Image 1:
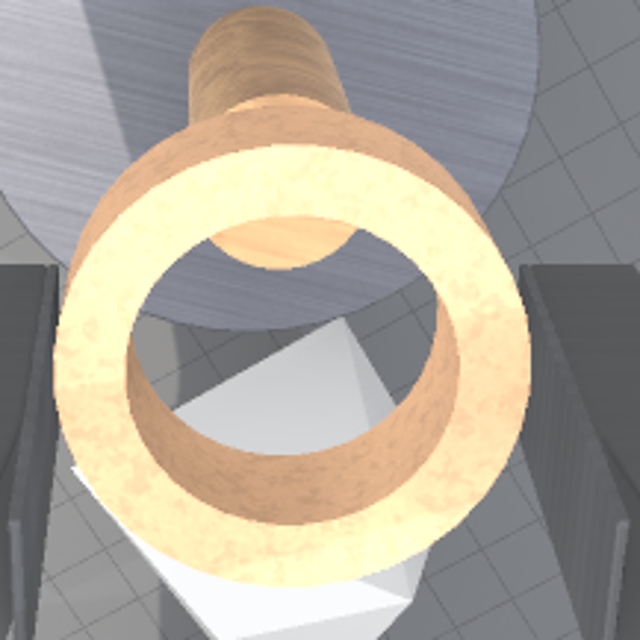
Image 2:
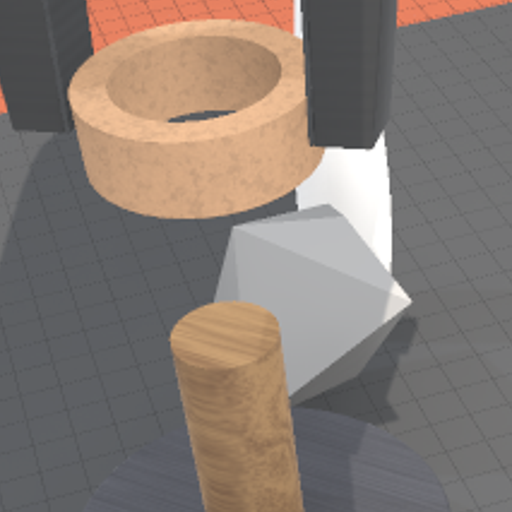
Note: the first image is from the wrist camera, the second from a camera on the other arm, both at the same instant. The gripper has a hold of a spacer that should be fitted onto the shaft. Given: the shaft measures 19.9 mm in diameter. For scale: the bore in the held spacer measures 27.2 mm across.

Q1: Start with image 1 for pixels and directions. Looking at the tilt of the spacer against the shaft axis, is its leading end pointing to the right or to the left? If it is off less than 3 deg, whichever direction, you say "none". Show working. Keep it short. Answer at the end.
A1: Leading end at [283, 315]
10 mm back along its center line: [290, 359]
If it were straight, that would be at [290, 360]
The difference has a component of 0.3 px to the left
At about 12.09 px/mm, that's 0.3 / 12.09 = 0.0 mm
Its tail end leans asin(0.0 / 10) = 0° that way
=> none
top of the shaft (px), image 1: [280, 182]
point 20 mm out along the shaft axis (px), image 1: [291, 243]
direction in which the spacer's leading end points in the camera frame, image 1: [0.00, -0.25, 0.97]
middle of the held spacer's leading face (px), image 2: [206, 152]
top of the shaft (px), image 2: [224, 334]
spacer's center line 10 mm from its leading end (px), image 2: [196, 94]
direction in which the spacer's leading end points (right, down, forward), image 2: [0.06, 0.68, 0.73]
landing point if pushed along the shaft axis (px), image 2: [235, 330]
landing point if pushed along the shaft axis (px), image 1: [265, 194]
